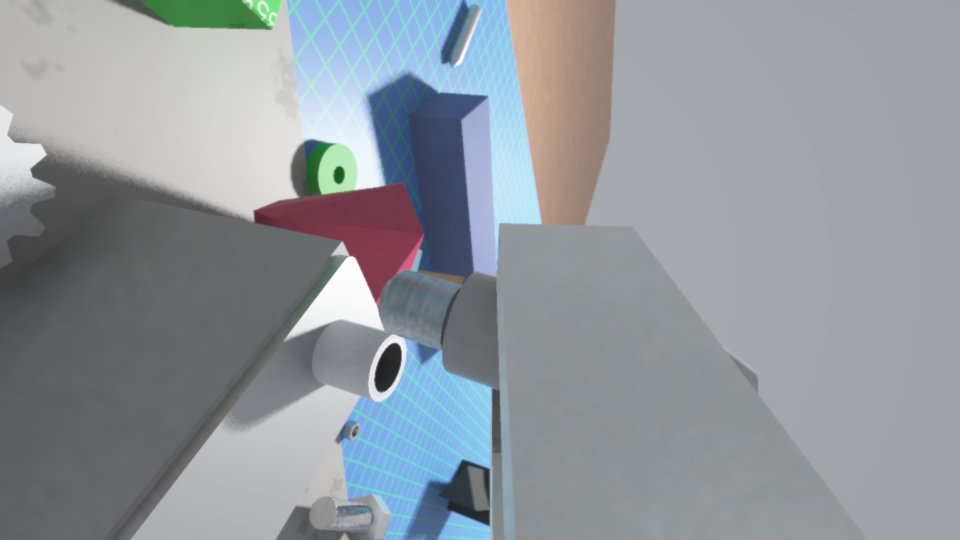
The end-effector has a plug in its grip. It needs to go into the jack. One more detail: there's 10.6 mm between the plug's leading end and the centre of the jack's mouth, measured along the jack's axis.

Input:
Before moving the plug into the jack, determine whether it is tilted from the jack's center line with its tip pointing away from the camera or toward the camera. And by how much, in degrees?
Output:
toward, 3°
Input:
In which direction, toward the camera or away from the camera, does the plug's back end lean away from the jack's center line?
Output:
away
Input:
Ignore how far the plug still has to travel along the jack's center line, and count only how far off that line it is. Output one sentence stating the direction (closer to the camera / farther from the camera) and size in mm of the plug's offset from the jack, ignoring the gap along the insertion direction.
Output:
The plug is 27.5 mm closer to the camera.
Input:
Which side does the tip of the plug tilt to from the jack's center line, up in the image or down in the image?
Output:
up
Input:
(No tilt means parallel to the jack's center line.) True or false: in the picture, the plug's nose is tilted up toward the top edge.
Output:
True
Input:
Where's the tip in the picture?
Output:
(390, 298)
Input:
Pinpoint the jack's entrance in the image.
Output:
(388, 367)
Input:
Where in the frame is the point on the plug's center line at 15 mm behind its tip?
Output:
(470, 323)
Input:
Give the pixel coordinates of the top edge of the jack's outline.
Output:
(396, 342)
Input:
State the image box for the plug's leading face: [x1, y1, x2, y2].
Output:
[378, 276, 402, 320]
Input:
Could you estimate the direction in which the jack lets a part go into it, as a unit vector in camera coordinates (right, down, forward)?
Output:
[-0.92, -0.19, 0.33]
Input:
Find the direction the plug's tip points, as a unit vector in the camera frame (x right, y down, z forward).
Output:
[-0.92, -0.25, 0.29]
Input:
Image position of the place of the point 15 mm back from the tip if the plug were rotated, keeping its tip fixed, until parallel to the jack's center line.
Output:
(470, 318)
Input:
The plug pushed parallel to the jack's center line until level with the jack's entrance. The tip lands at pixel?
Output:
(339, 286)
